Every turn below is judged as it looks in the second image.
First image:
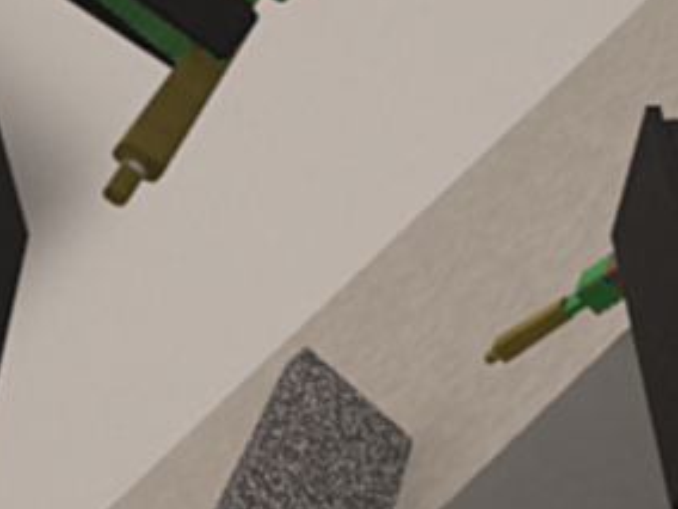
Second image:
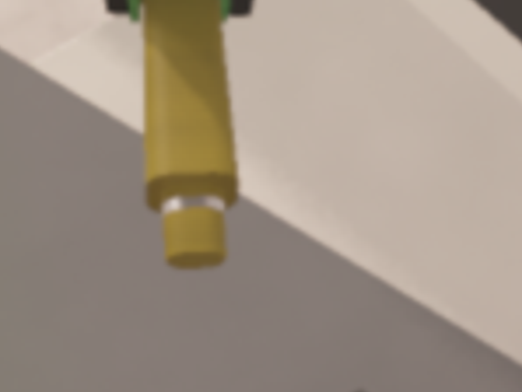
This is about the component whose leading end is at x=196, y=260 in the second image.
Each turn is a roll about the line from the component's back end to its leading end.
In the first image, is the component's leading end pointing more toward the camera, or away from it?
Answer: Toward
